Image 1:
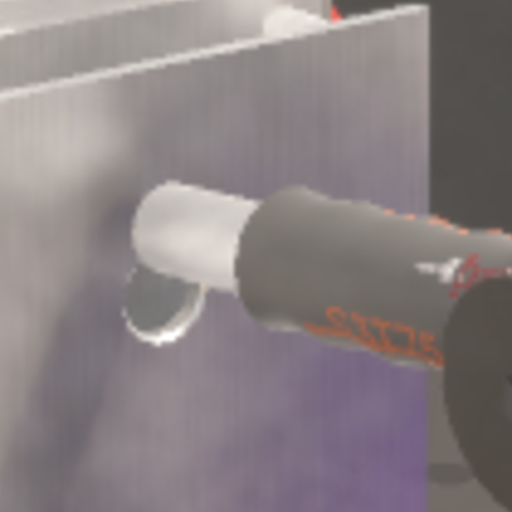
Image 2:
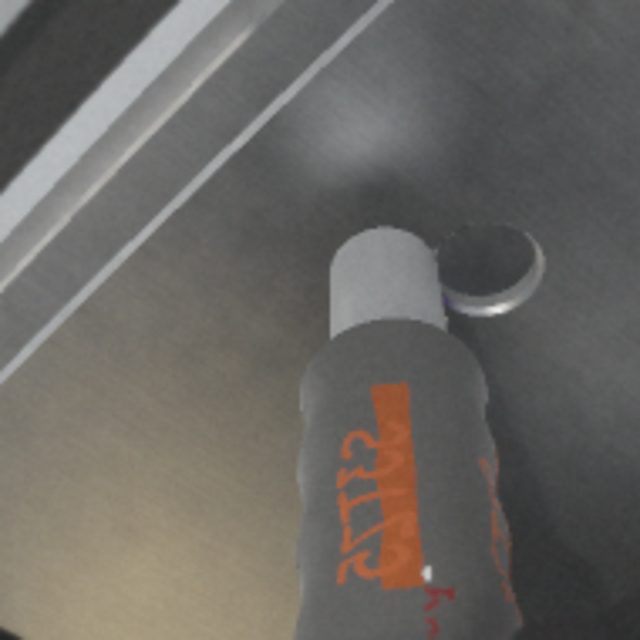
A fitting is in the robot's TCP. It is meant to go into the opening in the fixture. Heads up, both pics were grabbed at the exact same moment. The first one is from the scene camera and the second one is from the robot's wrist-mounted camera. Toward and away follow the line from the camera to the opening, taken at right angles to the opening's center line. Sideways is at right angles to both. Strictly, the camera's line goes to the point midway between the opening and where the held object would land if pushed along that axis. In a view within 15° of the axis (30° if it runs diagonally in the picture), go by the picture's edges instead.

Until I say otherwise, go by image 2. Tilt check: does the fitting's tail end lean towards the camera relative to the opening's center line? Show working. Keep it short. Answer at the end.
If it were straight, the fitting would be seen about 37° from end-on
It's seen about 30° from end-on
Its tail end leans 37 - 30 = 7° towards the camera, so its tip points away from the camera
So: Yes
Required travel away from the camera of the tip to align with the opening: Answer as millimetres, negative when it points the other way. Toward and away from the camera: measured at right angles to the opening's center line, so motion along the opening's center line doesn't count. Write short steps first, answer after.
Image 2: tip at (384, 273), opening at (486, 269)
Image 1: tip at (166, 227), opening at (165, 294)
Let g be the gap along the axis, d the offset away from image 2's camera, and s the offset to the right in image 2
s ≈ -8.4 mm
In image 2 it looks -1.3 mm out along the axis: 0.61 g + 0.79 d + 0.04 s = -1.3
In image 1 it looks -5.7 mm across the axis (down is positive): 1.0 d + 0.04 s = -5.7
Solving: g = 5.4 mm, d = -5.4 mm
So: 5.4
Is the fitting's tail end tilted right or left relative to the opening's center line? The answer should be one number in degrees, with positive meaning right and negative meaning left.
-1
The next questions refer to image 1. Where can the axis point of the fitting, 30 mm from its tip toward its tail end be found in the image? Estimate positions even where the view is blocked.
(382, 282)
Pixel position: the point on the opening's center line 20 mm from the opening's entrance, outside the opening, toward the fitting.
(289, 359)
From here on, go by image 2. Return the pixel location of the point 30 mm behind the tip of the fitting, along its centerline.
(400, 507)
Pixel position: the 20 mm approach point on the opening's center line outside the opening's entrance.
(517, 430)
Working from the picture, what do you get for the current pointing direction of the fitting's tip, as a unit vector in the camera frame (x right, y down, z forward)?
[0.03, -0.55, 0.83]
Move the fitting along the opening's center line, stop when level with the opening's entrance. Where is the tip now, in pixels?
(379, 234)
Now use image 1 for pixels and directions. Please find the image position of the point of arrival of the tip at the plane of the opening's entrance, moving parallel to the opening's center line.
(135, 211)
